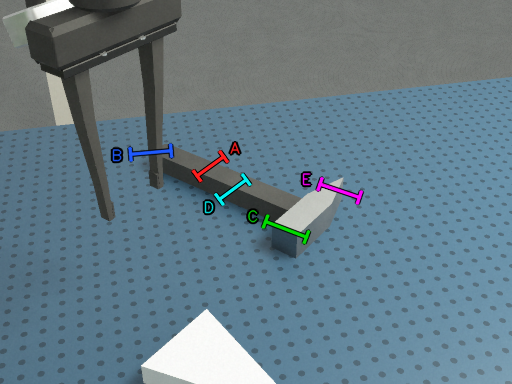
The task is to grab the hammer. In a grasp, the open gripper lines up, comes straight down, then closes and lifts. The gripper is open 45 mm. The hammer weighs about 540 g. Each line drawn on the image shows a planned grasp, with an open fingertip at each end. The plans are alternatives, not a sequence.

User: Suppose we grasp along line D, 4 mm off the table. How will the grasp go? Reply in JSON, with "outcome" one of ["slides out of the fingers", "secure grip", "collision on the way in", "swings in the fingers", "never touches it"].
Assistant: {"outcome": "swings in the fingers"}

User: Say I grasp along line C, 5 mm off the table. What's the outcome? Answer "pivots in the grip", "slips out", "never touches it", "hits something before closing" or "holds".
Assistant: hits something before closing
